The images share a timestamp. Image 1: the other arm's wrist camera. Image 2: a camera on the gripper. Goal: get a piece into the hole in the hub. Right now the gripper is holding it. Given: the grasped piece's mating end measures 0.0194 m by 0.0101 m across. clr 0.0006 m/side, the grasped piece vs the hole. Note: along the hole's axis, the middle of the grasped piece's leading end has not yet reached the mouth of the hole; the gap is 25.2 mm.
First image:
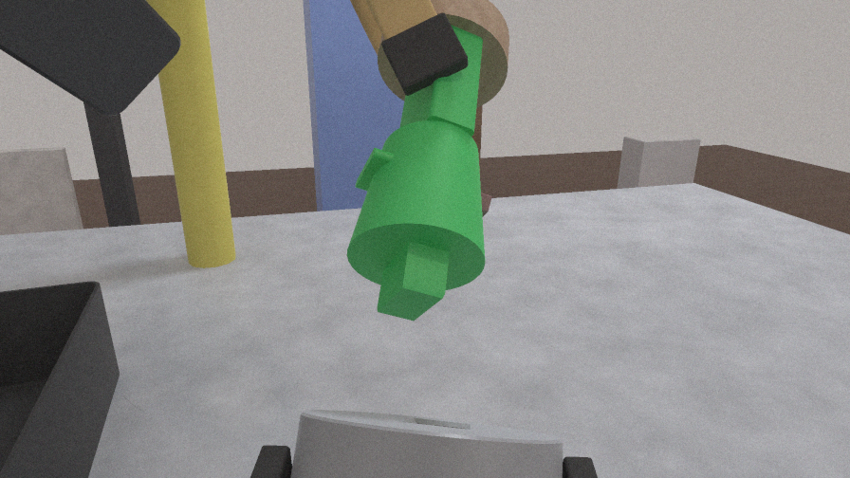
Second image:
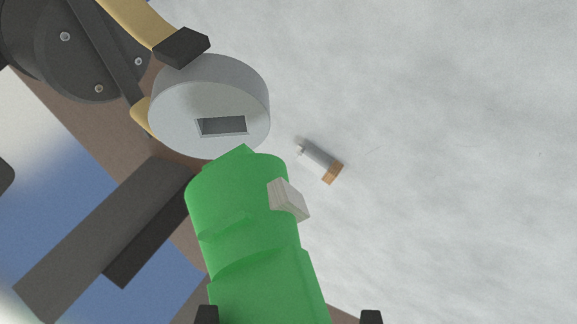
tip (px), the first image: [408, 305]
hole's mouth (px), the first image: [438, 423]
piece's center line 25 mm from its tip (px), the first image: [421, 215]
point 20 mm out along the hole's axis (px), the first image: [447, 328]
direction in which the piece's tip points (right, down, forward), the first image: [-0.12, 0.87, -0.47]
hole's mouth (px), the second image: [222, 127]
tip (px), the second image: [230, 160]
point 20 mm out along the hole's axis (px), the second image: [221, 164]
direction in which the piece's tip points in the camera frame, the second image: [-0.29, -0.79, 0.55]
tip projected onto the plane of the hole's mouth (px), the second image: [231, 111]
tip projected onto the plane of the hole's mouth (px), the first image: [396, 417]
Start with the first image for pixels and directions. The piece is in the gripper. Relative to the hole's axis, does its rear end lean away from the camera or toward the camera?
away
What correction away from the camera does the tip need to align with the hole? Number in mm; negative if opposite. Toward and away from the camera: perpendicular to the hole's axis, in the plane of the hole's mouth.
-6.1
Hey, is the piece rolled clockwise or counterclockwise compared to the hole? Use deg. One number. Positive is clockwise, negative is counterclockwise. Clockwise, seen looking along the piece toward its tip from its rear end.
-25
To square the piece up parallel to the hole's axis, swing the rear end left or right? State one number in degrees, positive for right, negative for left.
-1
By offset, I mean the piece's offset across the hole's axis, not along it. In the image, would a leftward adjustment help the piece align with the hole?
No
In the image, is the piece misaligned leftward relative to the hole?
Yes
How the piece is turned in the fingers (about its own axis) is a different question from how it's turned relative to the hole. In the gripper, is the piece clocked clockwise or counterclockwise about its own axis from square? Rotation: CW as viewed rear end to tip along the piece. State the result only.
counterclockwise
